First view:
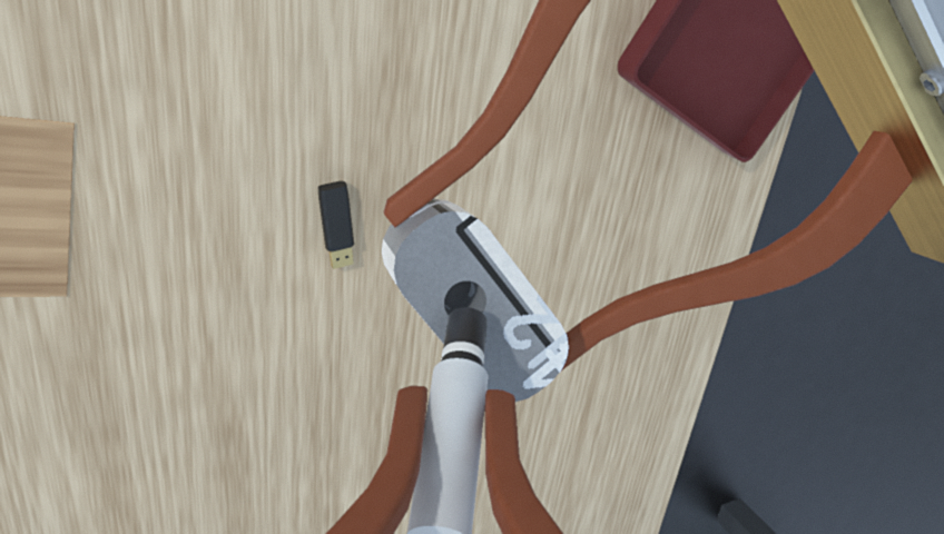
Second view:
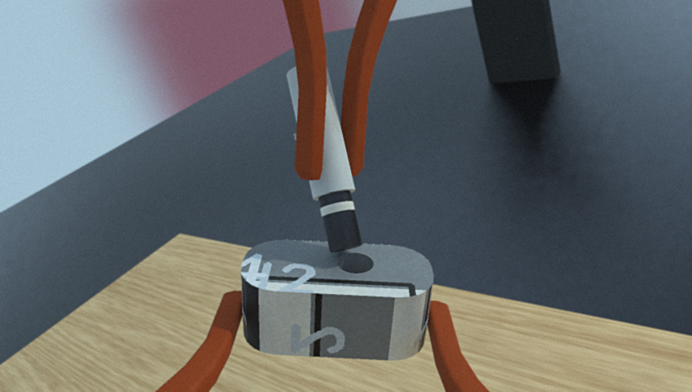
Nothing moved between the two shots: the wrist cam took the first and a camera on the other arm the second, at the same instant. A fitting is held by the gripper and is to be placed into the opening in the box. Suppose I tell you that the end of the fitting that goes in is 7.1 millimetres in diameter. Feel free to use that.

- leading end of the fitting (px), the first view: (467, 319)
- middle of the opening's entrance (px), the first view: (465, 302)
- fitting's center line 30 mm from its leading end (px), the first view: (447, 474)
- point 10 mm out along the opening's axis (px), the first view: (479, 317)
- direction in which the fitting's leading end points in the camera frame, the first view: [0.10, -0.73, 0.68]
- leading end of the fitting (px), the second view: (346, 249)
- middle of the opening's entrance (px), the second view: (355, 262)
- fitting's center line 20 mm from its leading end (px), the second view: (326, 158)
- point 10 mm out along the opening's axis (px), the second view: (358, 221)
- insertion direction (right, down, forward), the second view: [-0.05, 0.89, 0.45]
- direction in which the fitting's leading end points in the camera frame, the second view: [0.22, 0.96, -0.16]
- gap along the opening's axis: 2 mm
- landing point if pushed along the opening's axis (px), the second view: (345, 258)
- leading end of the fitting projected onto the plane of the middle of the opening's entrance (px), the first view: (464, 315)
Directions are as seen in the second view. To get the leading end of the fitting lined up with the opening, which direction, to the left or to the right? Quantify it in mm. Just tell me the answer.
right, 2 mm
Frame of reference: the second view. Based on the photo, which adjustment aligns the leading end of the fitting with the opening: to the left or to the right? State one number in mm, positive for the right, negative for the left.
2
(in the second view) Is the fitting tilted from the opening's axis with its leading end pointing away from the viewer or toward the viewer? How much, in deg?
toward, 36°
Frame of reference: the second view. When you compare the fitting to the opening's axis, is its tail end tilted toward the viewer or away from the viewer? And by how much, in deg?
away, 36°
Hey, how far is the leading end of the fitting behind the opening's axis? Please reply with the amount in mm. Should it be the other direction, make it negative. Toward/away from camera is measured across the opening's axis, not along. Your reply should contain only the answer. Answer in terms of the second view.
2
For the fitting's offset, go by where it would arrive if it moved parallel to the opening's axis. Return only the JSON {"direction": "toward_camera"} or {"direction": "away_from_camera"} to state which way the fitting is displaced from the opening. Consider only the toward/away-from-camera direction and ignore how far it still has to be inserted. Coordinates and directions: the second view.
{"direction": "away_from_camera"}
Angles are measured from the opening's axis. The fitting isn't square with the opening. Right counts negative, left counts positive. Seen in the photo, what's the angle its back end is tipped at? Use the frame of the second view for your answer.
16°
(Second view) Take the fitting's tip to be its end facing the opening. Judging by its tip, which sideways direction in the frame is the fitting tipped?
Right
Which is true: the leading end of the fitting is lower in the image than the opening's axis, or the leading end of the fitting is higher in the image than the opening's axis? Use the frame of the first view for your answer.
lower
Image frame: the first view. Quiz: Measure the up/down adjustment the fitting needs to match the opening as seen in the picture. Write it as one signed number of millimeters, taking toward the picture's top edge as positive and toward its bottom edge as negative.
+3 mm
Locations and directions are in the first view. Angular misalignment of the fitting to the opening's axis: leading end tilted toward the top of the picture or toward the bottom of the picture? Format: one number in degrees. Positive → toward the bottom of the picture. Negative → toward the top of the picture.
-34
